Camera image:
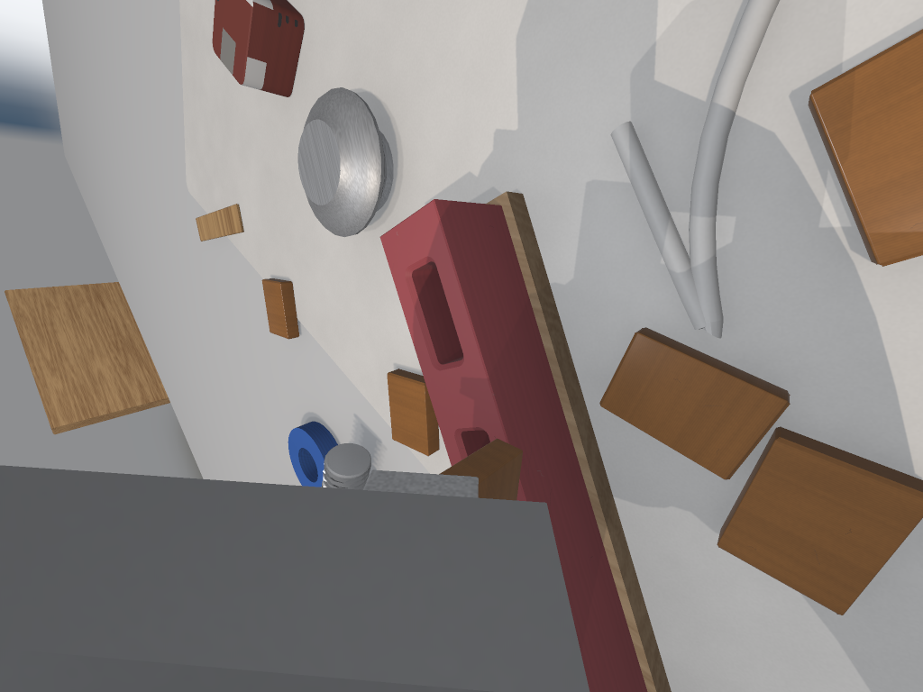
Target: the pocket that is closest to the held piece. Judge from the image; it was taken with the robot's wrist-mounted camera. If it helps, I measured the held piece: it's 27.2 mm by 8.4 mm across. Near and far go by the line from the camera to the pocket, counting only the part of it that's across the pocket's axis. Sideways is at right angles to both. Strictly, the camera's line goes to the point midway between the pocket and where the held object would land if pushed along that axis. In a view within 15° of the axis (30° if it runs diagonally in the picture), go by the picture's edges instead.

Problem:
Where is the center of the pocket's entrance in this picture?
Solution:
[484, 479]

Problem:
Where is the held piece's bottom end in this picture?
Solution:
[506, 487]

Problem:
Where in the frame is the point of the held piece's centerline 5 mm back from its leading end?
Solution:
[495, 495]

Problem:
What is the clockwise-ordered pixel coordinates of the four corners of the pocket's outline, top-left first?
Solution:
[456, 433], [483, 431], [513, 529], [485, 524]

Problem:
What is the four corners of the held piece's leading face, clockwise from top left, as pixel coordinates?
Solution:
[499, 439], [522, 450], [512, 533], [491, 519]

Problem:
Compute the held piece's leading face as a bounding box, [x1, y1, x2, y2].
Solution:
[491, 439, 522, 533]

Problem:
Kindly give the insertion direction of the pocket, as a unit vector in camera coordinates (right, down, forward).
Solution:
[0.64, -0.22, 0.74]

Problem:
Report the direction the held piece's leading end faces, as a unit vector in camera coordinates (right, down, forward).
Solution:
[0.65, -0.18, 0.74]

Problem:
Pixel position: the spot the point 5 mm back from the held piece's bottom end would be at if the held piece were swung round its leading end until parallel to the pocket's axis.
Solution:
[495, 496]

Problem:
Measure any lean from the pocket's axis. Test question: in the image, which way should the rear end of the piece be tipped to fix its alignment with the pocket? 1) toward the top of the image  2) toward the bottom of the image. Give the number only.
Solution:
2

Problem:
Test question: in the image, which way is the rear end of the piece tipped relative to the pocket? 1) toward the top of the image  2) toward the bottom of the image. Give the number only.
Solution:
1

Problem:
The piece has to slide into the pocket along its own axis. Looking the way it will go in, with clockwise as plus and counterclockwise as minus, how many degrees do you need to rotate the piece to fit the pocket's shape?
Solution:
-25.4°

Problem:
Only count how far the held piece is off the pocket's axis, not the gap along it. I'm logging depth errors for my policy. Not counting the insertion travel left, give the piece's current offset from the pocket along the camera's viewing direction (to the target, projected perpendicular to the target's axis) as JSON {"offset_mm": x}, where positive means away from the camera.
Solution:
{"offset_mm": -9.5}

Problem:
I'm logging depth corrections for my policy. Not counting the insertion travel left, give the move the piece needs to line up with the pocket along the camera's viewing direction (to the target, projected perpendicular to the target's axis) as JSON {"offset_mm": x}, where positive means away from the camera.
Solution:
{"offset_mm": 9.5}
